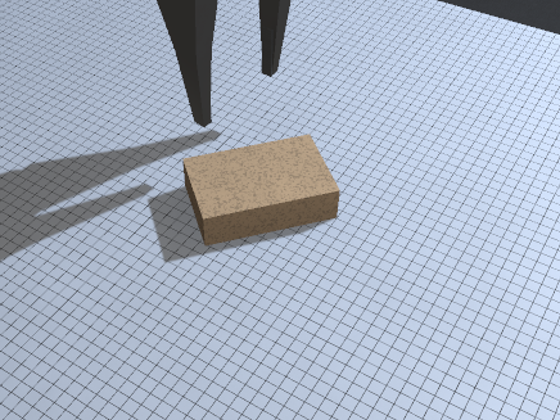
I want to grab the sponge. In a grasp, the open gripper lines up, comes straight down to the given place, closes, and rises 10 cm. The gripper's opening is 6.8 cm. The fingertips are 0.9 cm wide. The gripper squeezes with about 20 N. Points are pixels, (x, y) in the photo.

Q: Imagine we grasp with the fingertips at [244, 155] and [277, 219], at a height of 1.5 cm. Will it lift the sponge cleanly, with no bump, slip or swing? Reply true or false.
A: true
